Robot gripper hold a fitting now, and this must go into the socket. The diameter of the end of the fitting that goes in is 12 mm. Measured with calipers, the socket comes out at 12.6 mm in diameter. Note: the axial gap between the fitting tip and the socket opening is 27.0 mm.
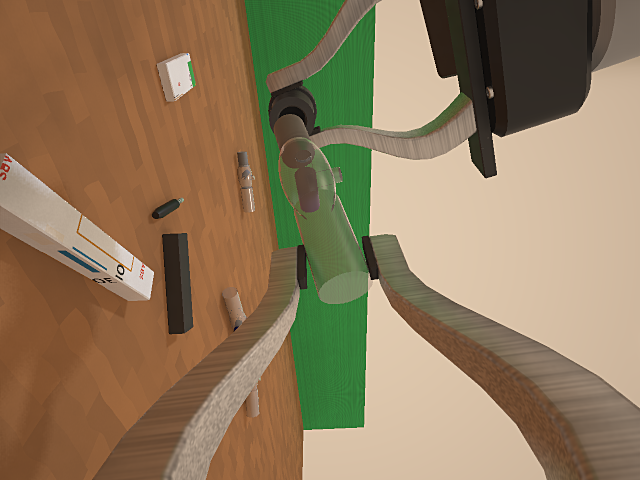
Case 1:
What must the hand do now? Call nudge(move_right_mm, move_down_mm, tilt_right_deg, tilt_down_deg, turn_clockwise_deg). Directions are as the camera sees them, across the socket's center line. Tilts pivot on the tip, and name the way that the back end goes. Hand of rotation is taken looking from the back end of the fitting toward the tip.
nudge(0.7, 4.8, -12, -17, 0)
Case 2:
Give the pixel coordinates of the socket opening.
(292, 120)
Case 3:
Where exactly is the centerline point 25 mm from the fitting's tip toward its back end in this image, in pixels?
(303, 168)
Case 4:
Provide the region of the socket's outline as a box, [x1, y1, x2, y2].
[278, 106, 305, 134]
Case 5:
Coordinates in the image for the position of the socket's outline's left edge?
(278, 121)
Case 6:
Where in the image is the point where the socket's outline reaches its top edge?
(291, 106)
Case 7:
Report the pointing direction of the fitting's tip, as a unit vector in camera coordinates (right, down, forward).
[-0.25, -0.75, 0.61]
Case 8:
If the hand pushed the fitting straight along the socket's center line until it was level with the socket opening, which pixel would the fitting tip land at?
(290, 109)
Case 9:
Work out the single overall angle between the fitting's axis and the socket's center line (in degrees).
21
